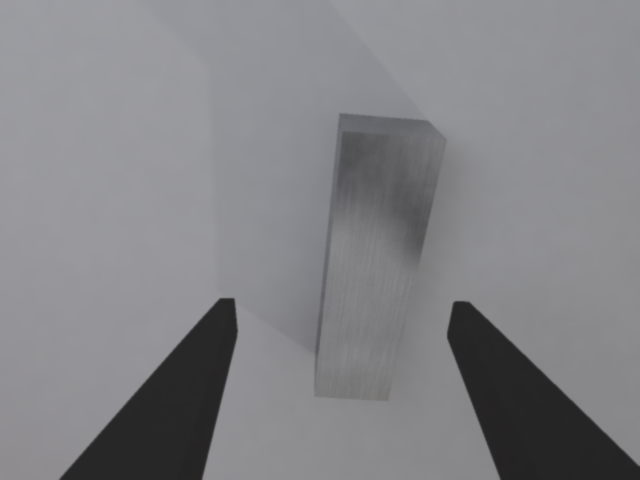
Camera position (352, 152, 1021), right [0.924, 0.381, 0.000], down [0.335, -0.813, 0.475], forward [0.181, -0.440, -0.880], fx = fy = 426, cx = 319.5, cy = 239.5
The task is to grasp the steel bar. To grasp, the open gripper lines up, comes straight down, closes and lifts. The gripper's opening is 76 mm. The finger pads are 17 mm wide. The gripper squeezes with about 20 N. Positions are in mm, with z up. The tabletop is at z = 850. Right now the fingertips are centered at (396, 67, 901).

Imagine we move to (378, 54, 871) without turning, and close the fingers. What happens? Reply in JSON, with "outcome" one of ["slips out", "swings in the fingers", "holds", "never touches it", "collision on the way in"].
{"outcome": "collision on the way in"}

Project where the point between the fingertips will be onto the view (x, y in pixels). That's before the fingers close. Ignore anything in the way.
(289, 280)

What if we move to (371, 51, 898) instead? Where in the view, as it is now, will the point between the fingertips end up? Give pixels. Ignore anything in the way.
(262, 322)

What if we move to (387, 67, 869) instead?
(320, 261)

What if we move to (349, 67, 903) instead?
(214, 277)

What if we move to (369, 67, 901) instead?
(271, 291)
